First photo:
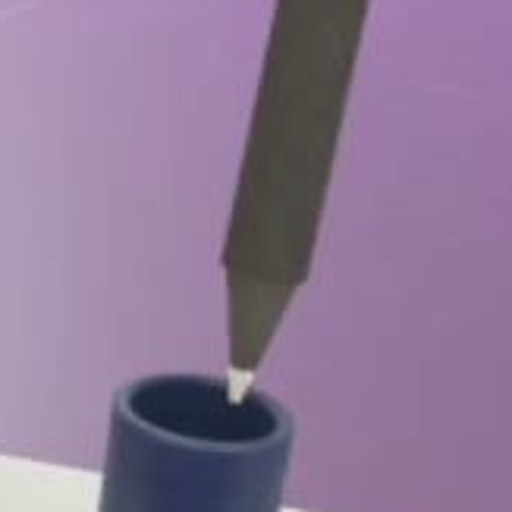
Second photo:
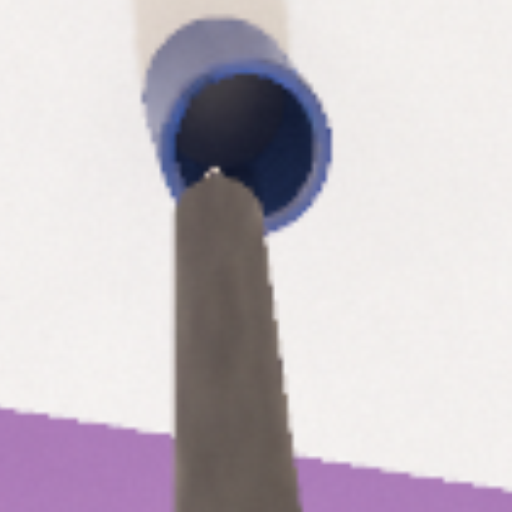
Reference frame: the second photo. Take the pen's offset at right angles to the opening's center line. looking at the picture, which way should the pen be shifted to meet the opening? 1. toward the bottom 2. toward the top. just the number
2

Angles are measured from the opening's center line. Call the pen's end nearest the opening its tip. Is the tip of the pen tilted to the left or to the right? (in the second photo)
The tip is tilted to the right.

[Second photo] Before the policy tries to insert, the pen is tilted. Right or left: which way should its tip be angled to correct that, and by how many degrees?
Left, 4 degrees

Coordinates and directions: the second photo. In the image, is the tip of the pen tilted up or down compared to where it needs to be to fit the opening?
up

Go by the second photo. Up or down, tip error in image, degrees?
Up 7°

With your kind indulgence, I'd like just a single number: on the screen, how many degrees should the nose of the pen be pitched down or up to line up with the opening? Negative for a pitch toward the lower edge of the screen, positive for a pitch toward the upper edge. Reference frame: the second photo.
-7°

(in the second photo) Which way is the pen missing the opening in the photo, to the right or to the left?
It's missing it to the left.

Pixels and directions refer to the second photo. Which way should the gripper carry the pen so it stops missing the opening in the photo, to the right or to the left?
It should carry it to the right.
